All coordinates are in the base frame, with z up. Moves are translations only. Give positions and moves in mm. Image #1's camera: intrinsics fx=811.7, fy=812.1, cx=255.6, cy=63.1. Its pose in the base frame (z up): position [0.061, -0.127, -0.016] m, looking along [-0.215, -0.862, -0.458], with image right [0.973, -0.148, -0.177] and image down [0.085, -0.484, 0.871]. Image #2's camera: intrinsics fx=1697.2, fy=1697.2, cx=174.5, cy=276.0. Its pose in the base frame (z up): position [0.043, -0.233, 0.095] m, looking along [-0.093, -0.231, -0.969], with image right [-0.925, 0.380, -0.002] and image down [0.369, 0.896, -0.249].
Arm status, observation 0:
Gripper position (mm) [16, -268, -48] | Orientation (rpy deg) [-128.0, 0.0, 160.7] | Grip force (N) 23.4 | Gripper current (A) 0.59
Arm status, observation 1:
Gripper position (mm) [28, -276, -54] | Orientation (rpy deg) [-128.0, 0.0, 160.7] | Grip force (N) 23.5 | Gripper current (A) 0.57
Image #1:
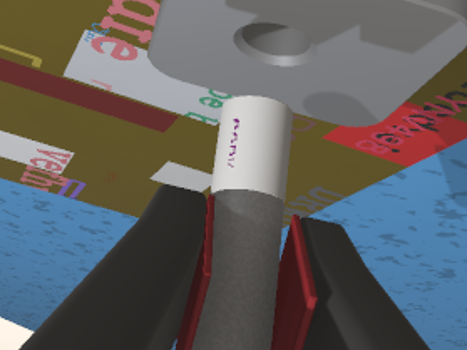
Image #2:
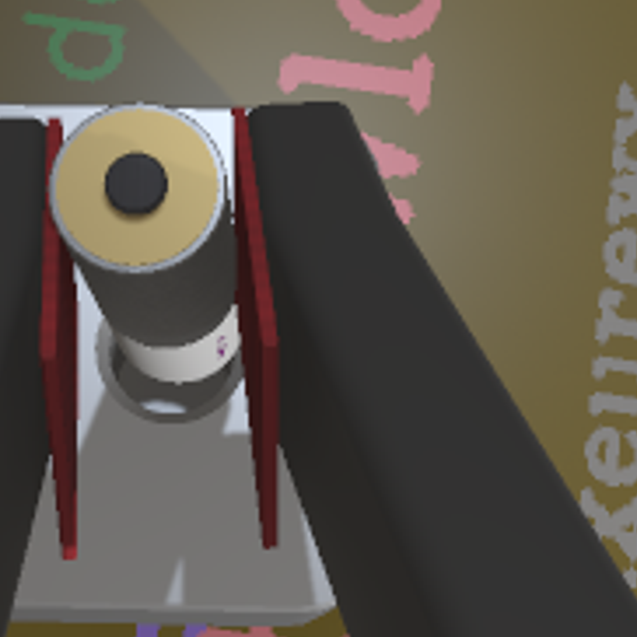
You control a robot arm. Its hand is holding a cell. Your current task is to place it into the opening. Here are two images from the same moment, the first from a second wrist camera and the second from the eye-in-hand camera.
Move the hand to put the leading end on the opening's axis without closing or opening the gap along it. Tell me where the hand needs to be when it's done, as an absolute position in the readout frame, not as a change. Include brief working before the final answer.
Now at [28, -276, -54]
Move by [1, 0, 0]
x: 28 + 1 = 29
y: -276 + 0 = -276
z: -54 + 0 = -54
So: [29, -276, -54]

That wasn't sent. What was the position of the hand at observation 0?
[16, -268, -48]
